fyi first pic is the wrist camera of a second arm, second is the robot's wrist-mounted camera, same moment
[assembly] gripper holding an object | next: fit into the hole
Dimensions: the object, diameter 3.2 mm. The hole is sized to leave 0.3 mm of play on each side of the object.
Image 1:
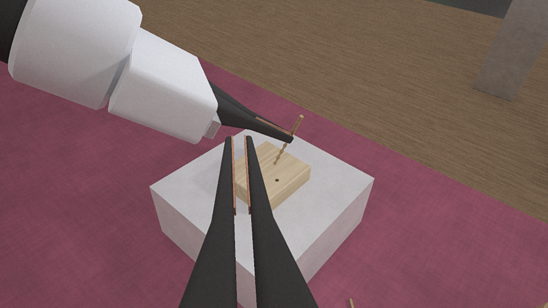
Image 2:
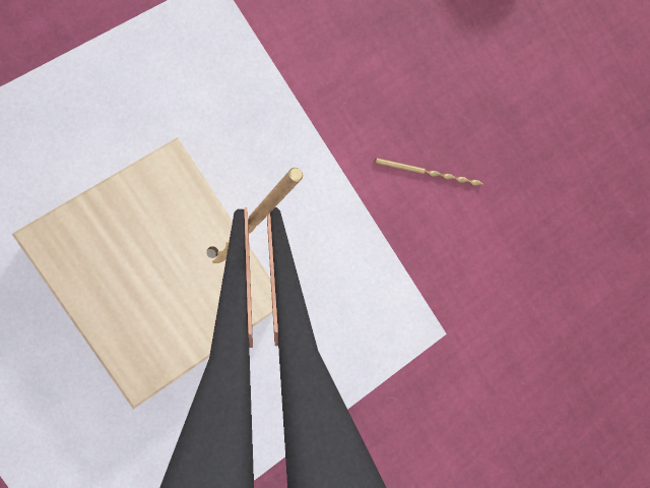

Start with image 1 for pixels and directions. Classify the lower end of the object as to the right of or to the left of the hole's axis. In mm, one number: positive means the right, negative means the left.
-3.2
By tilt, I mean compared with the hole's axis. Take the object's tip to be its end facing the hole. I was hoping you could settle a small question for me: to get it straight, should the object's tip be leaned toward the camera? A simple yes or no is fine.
Yes
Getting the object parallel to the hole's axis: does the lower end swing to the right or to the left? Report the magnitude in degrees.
right, 18°
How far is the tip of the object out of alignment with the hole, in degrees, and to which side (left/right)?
18 degrees, left
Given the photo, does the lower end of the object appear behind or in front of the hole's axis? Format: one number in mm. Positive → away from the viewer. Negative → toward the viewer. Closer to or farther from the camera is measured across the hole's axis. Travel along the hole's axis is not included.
-1.4
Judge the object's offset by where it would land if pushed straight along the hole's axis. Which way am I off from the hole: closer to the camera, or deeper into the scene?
Closer to the camera.
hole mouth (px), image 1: (276, 180)
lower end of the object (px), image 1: (274, 164)
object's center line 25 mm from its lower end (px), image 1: (284, 145)
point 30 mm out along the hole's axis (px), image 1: (278, 154)
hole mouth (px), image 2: (212, 252)
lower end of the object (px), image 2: (217, 260)
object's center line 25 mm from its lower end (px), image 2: (244, 231)
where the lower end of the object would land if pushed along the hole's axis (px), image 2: (213, 263)
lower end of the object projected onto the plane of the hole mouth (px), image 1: (273, 181)
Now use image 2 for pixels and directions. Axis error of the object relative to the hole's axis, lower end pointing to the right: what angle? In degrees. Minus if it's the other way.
-12
